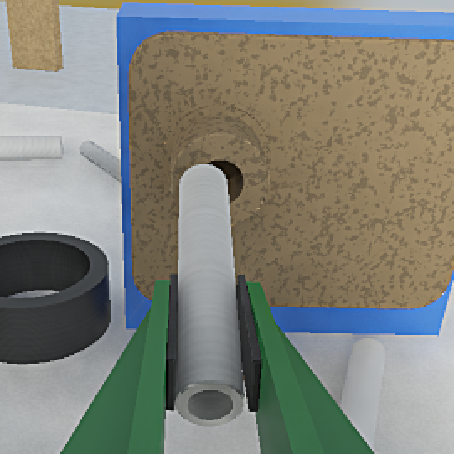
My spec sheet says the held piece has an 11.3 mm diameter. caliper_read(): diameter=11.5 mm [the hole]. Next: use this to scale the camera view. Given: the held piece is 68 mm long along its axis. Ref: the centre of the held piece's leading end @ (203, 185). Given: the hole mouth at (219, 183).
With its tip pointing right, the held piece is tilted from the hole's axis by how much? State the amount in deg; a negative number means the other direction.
1
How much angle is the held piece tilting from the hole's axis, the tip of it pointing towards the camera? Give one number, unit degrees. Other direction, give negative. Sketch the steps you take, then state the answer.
Tip at (203, 185)
50 mm back along its center line: (207, 330)
If it were straight, that would be at (209, 294)
The difference has a component of 37.8 px farther from the camera
At about 4.78 px/mm, that's 37.8 / 4.78 = 7.9 mm
Its tail end leans asin(7.9 / 50) = 9° that way, so its tip points closer to the camera
So: 9
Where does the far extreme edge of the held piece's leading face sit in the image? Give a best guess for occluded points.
(205, 205)
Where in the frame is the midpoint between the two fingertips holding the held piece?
(206, 295)
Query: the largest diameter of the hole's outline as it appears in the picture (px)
48
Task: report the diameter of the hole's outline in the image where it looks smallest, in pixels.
45
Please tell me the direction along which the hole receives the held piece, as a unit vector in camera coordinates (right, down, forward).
[-0.01, -0.54, 0.84]
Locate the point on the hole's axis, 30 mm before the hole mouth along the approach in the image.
(225, 239)
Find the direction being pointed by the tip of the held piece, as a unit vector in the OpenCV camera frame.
[0.00, -0.67, 0.74]
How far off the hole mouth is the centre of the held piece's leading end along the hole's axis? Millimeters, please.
1.2 mm
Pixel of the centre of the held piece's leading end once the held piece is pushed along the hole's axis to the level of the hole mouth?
(203, 183)
